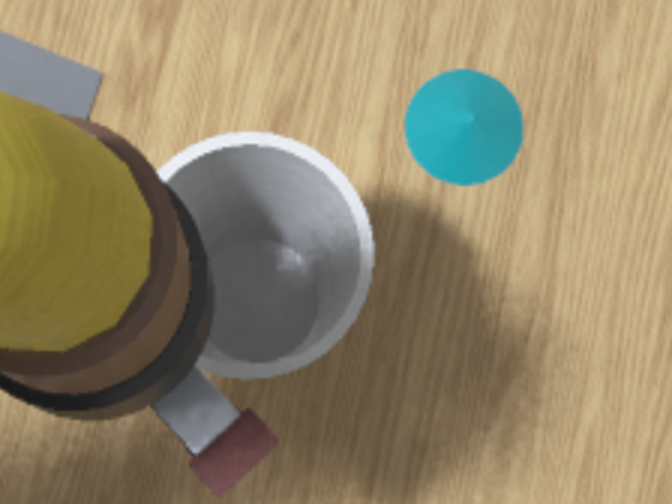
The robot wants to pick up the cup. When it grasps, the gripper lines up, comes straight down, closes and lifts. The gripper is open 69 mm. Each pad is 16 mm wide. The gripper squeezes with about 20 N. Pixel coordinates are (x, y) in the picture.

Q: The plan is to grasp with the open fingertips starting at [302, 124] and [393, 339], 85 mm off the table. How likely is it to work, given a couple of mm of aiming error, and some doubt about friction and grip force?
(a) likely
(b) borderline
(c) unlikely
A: c
